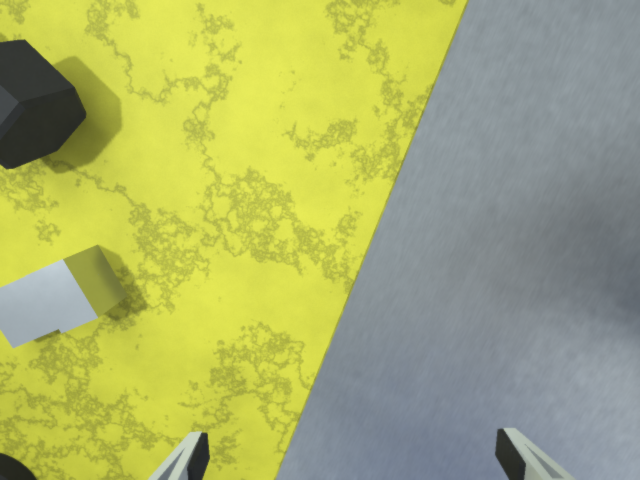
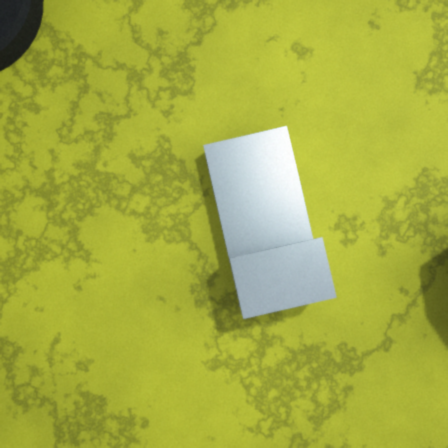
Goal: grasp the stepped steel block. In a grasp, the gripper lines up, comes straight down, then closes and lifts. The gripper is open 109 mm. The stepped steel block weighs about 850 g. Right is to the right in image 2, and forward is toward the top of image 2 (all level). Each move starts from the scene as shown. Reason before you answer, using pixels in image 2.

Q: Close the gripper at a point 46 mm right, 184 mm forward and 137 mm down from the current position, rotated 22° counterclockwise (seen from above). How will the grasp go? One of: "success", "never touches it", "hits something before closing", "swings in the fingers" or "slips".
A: Open fingertips: (256, 175) and (304, 383)
Their height above the table: 28 mm
Way in: clear.
The fingers overlap it by 14 mm from their tips.
Width at the pads: 29 mm
Once gripped, the pads press on it head-on.
Weight: about 850 g
Center of mass: (267, 236), 22 mm horizontally from the middle of where it's gripped
The pads can hold that.
Answer: success

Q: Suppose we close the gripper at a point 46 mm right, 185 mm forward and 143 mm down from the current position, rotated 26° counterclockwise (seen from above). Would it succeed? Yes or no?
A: Open fingertips: (250, 176) and (309, 377)
Their height above the table: 22 mm
Way in: clear.
The fingers overlap it by 20 mm from their tips.
Width at the pads: 30 mm
Once gripped, the pads press on it head-on.
Weight: about 850 g
Center of mass: (267, 236), 22 mm horizontally from the middle of where it's gripped
The pads can hold that.
Answer: Yes

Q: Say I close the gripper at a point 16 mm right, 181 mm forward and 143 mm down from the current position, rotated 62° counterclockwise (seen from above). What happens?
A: Open fingertips: (141, 219) and (305, 346)
Their height above the table: 22 mm
Way in: clear.
The fingers overlap it by 20 mm from their tips.
They meet a corner or a slope.
That's too steep for friction to hold.
Answer: It slips out as the fingers close.
